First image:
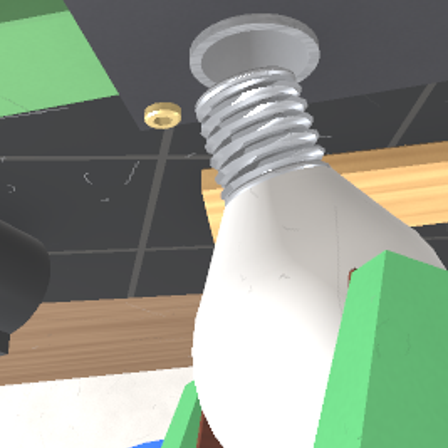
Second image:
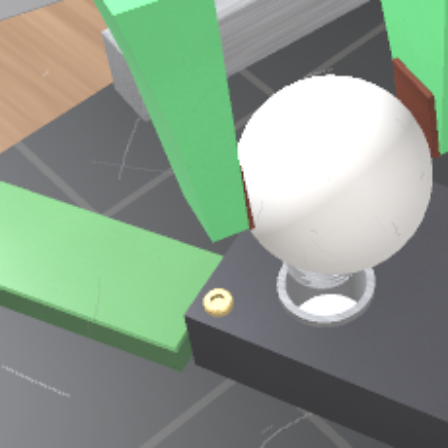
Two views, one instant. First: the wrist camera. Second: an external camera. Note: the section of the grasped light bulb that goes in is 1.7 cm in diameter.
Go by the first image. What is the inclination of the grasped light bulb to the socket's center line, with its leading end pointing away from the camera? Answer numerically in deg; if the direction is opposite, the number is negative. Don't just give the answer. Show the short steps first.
If it were straight, the grasped light bulb would be seen about 59° from end-on
It's seen about 68° from end-on
Its back end leans 68 - 59 = 9° away from the camera, so its leading end points toward the camera
Answer: -9
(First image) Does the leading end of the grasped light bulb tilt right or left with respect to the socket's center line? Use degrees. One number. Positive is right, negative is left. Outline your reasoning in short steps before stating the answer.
Leading end at (245, 91)
30 mm back along its center line: (309, 277)
If it were straight, that would be at (258, 282)
The difference has a component of 51.7 px right
At about 7.32 px/mm, that's 51.7 / 7.32 = 7.1 mm
Its back end leans asin(7.1 / 30) = 14° that way, so its leading end points left
Answer: -14
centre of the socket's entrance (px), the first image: (255, 61)
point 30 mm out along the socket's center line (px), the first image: (270, 238)
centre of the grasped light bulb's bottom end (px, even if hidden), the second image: (320, 254)
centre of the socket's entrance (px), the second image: (326, 281)
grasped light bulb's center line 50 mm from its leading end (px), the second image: (337, 147)
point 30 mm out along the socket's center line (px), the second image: (318, 192)
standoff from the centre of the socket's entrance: 6.5 mm
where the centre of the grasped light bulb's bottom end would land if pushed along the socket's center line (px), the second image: (322, 272)
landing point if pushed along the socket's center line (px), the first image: (242, 57)
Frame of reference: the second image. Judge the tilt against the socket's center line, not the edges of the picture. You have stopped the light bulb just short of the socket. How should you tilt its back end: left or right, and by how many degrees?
Left, 5°
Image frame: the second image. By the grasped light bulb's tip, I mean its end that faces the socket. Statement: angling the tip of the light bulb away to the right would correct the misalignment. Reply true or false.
true
